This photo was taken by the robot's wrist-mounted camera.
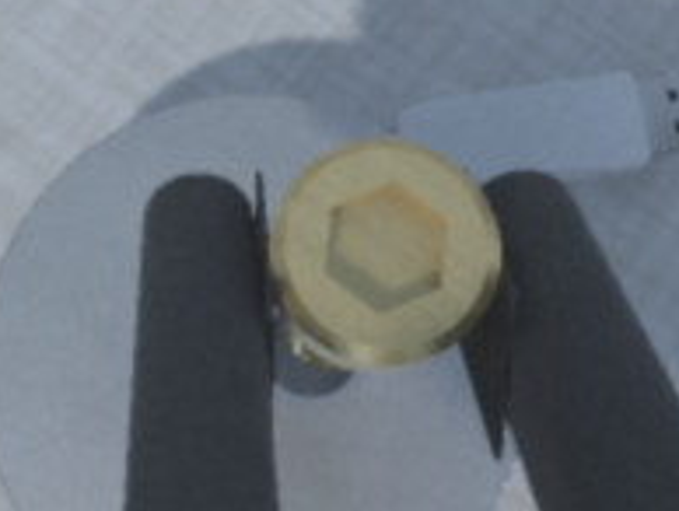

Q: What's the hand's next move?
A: It's lined up and straight, so guide it straight in.
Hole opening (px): (312, 347)
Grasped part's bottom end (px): (334, 320)
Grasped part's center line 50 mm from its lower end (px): (386, 247)
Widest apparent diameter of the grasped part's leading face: 102 px
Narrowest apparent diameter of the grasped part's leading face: 99 px
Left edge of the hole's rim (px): (263, 347)
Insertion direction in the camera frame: [0.00, 0.23, 0.97]
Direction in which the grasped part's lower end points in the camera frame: [0.00, 0.23, 0.97]

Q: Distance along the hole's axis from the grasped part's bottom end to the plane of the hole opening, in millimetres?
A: Hard to tell from nearly end-on: about 26 to 47 mm. A side view would settle it.
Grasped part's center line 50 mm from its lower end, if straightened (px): (388, 248)
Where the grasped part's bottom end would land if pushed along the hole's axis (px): (313, 347)
